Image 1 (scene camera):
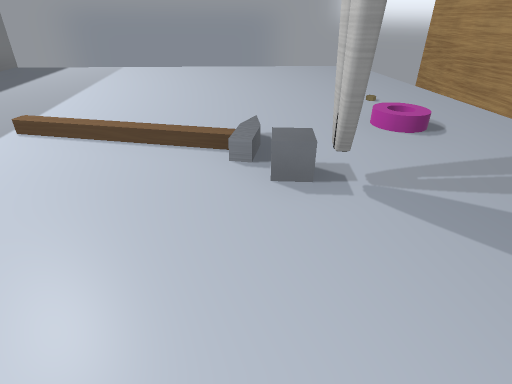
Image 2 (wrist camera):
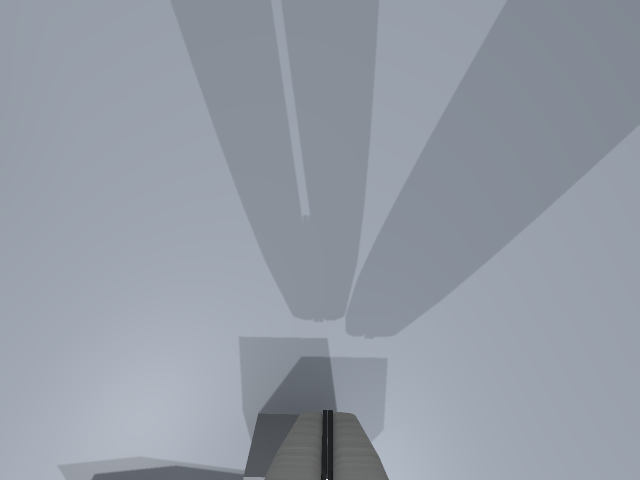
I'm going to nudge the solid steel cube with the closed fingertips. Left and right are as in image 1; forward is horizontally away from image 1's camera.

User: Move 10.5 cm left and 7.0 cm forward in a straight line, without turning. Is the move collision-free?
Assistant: No
